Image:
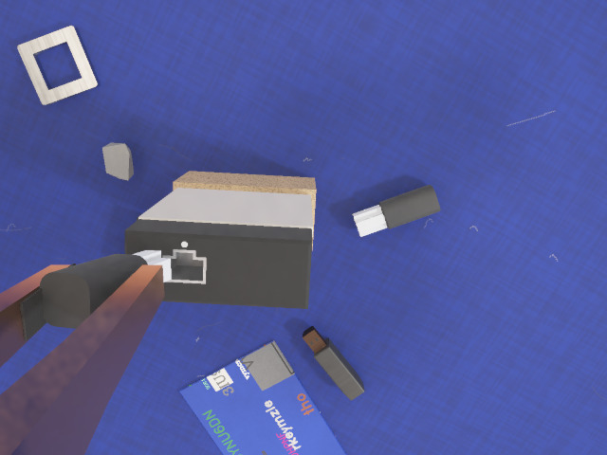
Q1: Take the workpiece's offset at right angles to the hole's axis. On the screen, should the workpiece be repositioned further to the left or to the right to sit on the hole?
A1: It should be repositioned further to the right.
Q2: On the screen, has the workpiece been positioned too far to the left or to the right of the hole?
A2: It has been positioned too far to the left.
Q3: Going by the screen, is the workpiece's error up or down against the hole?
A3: The error is up on the screen.
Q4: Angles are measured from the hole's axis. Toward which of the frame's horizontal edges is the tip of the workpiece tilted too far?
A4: Toward the bottom edge
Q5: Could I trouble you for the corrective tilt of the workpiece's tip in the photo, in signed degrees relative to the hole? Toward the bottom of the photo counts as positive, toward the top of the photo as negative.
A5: -7°
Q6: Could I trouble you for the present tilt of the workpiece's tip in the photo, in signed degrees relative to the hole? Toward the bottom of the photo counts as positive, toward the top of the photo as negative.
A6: +7°
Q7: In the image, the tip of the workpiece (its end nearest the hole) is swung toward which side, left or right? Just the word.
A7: right
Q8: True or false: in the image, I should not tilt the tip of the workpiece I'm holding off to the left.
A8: False
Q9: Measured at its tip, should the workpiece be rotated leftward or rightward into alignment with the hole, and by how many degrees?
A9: Leftward, 14°
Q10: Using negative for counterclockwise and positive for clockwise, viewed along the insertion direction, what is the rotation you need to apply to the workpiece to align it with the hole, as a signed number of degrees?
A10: +3°
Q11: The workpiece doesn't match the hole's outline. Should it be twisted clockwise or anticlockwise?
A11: clockwise
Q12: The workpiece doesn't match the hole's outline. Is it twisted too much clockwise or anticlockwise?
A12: anticlockwise
